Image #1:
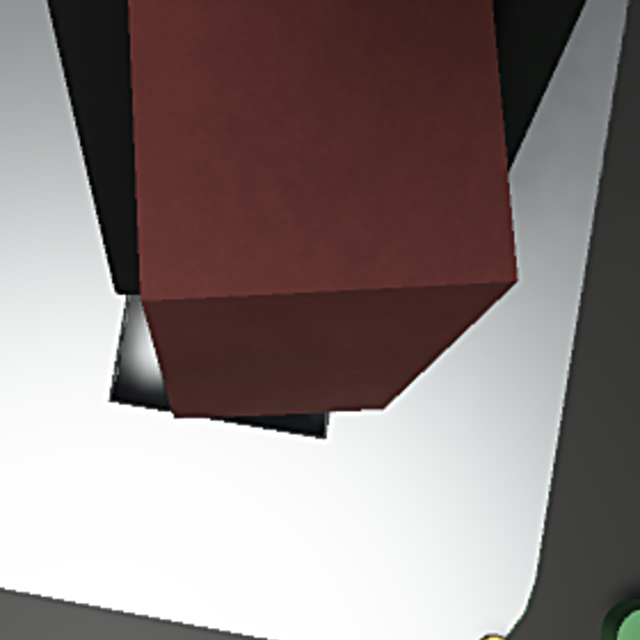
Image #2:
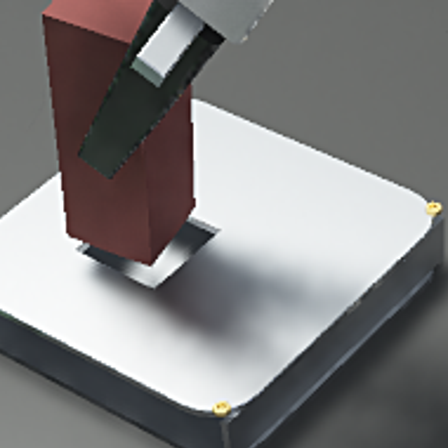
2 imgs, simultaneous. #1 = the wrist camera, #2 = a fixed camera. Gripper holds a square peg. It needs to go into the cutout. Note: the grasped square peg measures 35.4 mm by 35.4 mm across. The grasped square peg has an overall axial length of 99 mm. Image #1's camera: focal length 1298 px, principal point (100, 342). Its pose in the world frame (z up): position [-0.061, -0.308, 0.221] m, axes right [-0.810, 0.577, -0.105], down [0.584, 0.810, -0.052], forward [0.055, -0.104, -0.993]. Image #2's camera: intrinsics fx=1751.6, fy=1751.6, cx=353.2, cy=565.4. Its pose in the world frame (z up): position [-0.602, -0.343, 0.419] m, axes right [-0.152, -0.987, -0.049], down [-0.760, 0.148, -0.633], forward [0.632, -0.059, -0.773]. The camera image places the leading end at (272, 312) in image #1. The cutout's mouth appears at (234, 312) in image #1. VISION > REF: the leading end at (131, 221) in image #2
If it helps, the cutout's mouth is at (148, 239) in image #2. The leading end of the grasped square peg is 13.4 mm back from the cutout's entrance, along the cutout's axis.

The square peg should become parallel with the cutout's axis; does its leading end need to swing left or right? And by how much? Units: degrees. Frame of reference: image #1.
1° right
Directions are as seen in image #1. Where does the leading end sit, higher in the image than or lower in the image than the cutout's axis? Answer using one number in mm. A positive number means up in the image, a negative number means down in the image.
-1
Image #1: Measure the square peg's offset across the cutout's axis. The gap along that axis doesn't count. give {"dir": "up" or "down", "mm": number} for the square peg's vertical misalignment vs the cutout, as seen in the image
{"dir": "down", "mm": 1}
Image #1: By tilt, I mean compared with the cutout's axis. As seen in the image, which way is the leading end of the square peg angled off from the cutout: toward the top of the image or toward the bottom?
bottom
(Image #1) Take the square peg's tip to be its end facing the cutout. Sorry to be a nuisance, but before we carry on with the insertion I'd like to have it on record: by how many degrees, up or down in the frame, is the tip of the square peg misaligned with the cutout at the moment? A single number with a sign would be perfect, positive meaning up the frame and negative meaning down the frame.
-7°
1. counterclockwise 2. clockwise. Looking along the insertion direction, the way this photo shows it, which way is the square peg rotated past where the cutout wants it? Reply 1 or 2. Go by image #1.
1
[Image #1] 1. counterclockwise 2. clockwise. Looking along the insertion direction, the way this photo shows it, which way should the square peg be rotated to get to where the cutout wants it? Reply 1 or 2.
2
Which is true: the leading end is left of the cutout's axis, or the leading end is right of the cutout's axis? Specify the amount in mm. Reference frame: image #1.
7 mm right
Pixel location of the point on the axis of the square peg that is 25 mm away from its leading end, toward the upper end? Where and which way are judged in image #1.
(279, 280)
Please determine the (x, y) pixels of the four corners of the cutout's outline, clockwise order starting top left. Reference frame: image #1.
(147, 191), (358, 224), (323, 436), (111, 399)
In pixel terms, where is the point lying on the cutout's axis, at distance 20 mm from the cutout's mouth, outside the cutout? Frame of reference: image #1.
(233, 303)
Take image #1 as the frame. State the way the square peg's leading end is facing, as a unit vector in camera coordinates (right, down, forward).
[0.09, 0.17, 0.98]
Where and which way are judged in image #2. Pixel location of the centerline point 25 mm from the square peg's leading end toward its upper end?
(128, 171)
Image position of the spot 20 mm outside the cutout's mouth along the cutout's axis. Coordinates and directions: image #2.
(140, 198)
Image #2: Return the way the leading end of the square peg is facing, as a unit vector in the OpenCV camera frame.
[-0.05, 0.58, 0.81]
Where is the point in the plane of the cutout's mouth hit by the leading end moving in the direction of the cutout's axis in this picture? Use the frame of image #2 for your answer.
(136, 249)
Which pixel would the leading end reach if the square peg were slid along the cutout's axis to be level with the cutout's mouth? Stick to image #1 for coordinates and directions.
(270, 318)
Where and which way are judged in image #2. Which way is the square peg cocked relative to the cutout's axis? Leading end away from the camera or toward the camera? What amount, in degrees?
5° away
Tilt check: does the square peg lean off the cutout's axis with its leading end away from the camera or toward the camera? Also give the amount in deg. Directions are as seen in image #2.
5° away
